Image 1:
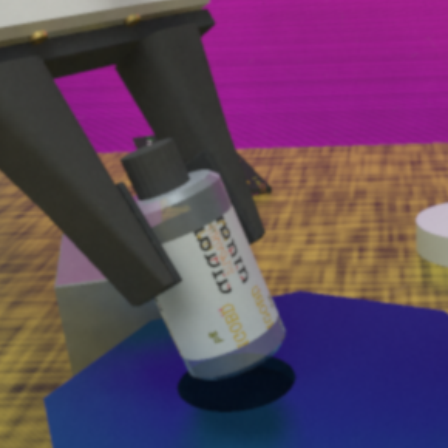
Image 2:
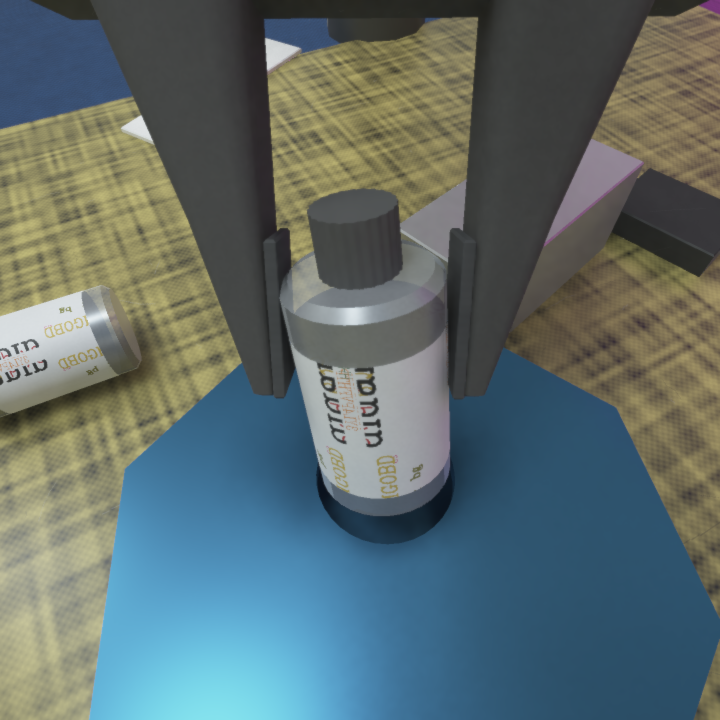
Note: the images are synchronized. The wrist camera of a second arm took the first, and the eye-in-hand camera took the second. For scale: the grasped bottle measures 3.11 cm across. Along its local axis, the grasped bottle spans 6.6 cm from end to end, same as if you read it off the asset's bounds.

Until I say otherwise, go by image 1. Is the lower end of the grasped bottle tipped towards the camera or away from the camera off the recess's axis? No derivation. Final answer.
Towards
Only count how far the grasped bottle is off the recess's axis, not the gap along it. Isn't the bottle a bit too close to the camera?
Yes
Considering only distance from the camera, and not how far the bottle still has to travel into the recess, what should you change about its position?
Move it farther from the camera
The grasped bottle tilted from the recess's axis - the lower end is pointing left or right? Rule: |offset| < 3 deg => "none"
Right
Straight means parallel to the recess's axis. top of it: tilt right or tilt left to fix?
right
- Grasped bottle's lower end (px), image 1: [239, 355]
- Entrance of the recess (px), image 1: [236, 380]
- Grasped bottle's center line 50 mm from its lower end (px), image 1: [171, 204]
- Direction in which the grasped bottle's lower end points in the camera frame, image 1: [0.34, 0.87, 0.37]
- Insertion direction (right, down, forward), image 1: [0.04, 0.89, 0.45]
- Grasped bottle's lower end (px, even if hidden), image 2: [385, 467]
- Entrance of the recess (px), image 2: [385, 473]
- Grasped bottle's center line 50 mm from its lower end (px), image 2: [363, 289]
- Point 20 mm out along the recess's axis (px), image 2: [387, 438]
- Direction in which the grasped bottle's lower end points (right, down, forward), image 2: [0.12, 0.79, 0.60]
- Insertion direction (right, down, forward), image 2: [0.01, 0.59, 0.81]
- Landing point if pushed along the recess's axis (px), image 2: [384, 482]
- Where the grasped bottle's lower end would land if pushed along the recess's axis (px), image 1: [242, 383]
